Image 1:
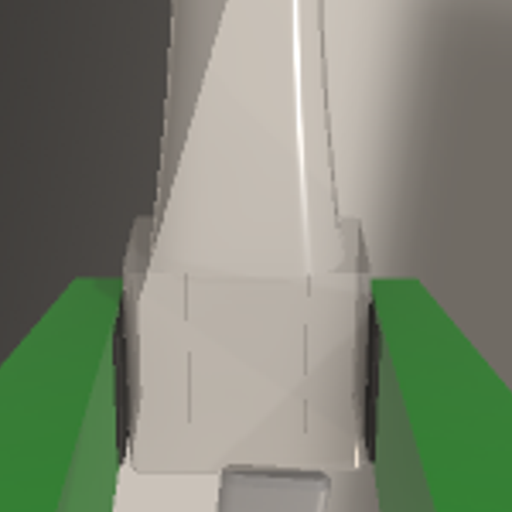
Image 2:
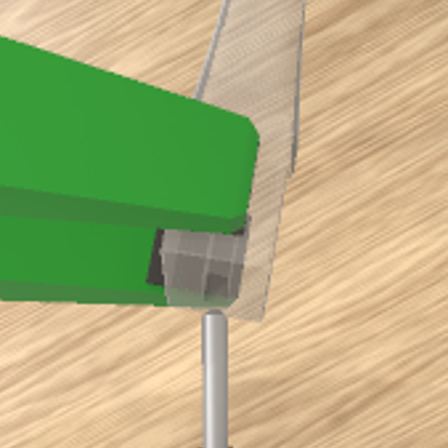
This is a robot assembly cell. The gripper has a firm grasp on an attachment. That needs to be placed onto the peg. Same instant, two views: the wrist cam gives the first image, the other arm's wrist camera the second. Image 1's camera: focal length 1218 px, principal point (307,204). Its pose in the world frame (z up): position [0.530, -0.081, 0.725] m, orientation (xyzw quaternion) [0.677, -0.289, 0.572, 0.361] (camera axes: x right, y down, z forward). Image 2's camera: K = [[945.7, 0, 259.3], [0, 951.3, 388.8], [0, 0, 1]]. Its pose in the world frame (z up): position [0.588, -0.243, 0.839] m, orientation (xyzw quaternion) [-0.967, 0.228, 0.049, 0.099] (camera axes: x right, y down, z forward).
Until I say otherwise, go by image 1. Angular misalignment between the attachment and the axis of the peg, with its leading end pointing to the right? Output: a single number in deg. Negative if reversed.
7
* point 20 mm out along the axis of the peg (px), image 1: (300,321)
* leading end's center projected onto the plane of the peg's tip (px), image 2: (215,323)
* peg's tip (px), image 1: (277,472)
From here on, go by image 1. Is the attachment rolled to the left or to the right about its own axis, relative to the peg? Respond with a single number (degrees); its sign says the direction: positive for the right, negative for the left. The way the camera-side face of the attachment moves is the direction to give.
0
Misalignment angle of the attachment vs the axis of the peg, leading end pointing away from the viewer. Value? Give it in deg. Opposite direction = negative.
-9
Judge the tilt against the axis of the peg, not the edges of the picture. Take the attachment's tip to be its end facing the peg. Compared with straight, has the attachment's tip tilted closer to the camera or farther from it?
Closer to the camera.
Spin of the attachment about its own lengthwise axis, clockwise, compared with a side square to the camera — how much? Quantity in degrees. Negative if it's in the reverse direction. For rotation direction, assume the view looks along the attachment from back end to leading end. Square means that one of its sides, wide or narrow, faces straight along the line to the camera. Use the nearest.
0
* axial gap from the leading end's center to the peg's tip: 4.9 mm
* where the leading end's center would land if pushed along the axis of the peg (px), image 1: (242,468)
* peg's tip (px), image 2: (214,317)
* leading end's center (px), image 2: (215,289)
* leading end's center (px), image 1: (247,434)
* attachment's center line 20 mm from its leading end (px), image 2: (238,161)
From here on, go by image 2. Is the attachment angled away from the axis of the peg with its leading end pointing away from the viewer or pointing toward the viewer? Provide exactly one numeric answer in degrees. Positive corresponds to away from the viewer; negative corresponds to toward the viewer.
-6
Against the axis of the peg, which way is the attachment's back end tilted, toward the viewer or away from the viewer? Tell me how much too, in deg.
6° away
